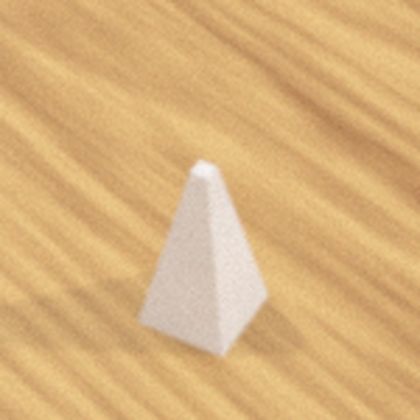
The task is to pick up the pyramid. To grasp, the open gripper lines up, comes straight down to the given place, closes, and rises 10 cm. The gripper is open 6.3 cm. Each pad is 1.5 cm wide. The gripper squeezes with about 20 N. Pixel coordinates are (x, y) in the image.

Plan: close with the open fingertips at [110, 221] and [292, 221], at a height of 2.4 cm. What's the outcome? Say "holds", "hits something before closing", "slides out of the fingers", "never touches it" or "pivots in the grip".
slides out of the fingers
